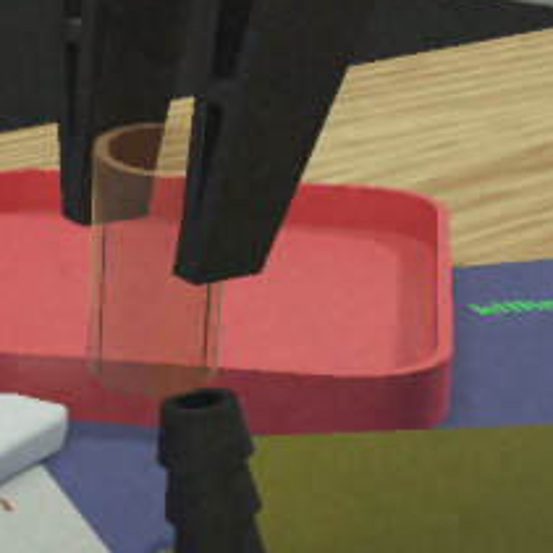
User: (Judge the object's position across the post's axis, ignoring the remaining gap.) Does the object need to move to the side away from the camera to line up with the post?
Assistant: Yes
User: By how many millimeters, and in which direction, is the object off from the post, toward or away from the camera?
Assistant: 6.8 mm toward the camera
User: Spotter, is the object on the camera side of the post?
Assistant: Yes
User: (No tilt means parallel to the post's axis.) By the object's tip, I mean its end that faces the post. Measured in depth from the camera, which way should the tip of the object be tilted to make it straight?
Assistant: Toward the camera
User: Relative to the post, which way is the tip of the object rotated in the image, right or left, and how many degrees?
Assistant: Left, 10 degrees
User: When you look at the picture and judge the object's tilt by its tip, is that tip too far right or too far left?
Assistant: The tip is too far left.
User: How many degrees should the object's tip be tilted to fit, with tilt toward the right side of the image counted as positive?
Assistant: 10°
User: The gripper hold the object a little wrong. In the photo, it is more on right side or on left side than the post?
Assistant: Left side
